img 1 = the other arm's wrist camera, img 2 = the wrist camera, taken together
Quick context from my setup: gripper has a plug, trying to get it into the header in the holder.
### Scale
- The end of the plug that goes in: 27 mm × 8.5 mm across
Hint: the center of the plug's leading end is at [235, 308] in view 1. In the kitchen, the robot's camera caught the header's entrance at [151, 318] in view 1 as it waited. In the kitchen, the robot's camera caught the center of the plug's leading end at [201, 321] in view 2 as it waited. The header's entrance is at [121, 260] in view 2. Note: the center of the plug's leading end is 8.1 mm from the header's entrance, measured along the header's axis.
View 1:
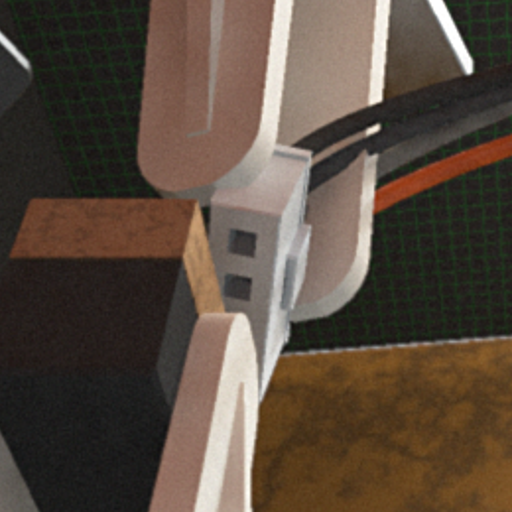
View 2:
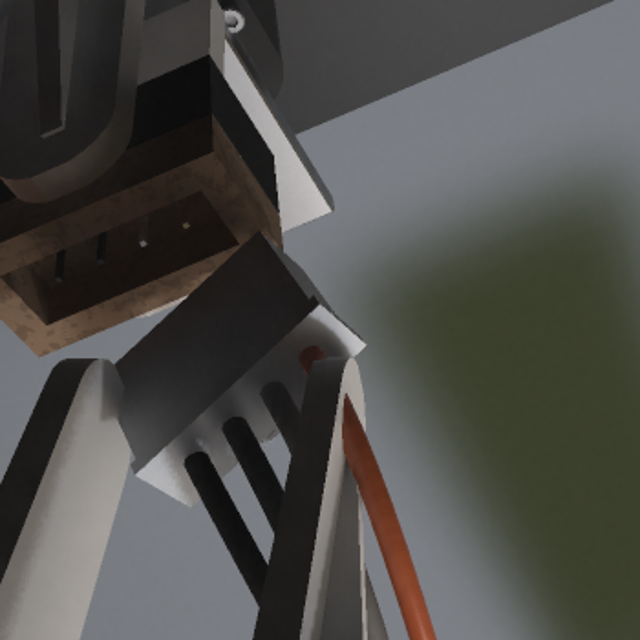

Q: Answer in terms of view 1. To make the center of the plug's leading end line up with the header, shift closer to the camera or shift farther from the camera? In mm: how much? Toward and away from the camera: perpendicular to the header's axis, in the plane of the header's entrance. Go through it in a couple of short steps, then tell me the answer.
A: View 1: leading end at [235, 308], header at [151, 318]
View 2: leading end at [201, 321], header at [121, 260]
Let g be the gap along the axis, d the offset away from view 1's camera, and s the offset to the right in view 1
s ≈ 9.2 mm
In view 1 it looks 3.7 mm out along the axis: 0.74 g - 0.67 d + 0.03 s = 3.7
In view 2 it looks 9.7 mm across the axis (right is positive): 0.58 d + 0.81 s = 9.7
Solving: g = 8.1 mm, d = 3.9 mm
Answer: 3.9 mm closer

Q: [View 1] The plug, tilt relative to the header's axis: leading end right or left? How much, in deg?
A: 8° left

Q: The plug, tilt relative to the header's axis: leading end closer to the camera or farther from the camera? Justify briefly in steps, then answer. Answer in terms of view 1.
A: Leading end at [235, 308]
10 mm back along its center line: [252, 272]
If it were straight, that would be at [246, 252]
The difference has a component of 15.3 px farther from the camera
At about 5.53 px/mm, that's 15.3 / 5.53 = 2.8 mm
Its back end leans asin(2.8 / 10) = 16° that way, so its leading end points closer to the camera
Answer: closer

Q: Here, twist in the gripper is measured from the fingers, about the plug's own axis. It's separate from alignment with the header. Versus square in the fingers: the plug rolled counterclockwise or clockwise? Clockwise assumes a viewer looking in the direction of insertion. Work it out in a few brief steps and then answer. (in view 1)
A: Across its leading end, its midline runs from [200, 301] to [269, 315]
Square in the fingers, that would run from [204, 318] to [266, 298]
So it's rolled about 31° counterclockwise
Answer: counterclockwise

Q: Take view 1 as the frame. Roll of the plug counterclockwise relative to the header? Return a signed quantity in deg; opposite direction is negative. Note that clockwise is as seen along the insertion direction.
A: 11
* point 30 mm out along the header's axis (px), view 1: [193, 152]
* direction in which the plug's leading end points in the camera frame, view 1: [-0.03, 0.52, -0.85]
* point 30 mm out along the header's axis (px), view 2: [113, 428]
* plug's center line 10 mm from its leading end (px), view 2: [227, 365]
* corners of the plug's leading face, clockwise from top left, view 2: [98, 377], [258, 228], [301, 267], [148, 409]
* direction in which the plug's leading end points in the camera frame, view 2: [-0.51, -0.59, 0.63]
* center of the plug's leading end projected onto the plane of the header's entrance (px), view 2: [200, 281]
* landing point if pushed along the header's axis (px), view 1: [225, 357]
